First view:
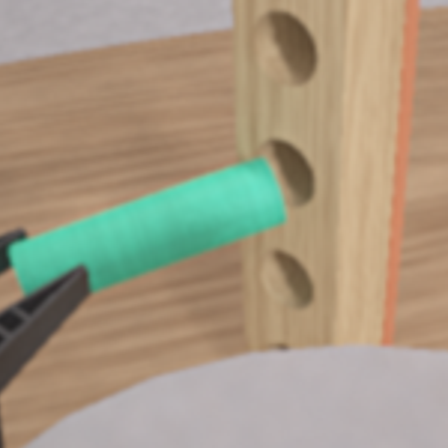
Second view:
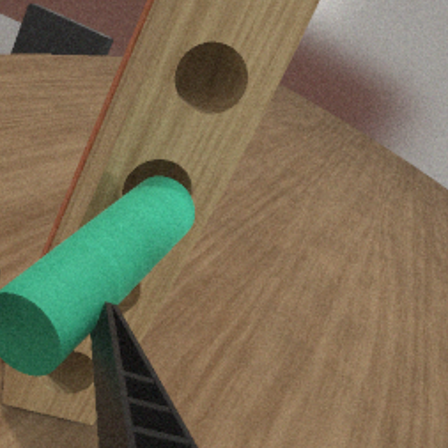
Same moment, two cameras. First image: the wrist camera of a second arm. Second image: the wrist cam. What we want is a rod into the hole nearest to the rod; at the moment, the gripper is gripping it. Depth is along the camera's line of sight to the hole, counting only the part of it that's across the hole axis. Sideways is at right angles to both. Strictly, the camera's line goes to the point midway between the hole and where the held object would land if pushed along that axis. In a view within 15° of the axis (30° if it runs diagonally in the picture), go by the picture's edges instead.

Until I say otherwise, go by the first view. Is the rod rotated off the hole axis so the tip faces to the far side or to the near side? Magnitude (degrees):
near side, 30°

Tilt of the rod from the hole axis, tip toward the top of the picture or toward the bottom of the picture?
down

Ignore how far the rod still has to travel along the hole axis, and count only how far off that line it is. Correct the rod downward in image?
No

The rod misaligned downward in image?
Yes
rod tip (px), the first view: x=272, y=190
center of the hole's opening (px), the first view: x=284, y=173
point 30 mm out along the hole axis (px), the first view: x=221, y=216
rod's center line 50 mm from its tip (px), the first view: x=119, y=245
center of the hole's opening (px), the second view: x=157, y=192
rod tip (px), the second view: x=163, y=208
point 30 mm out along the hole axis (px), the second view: x=174, y=236
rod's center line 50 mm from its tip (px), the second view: x=88, y=275
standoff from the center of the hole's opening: 7.9 mm
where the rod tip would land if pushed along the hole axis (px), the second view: x=159, y=197
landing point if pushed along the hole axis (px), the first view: x=288, y=179
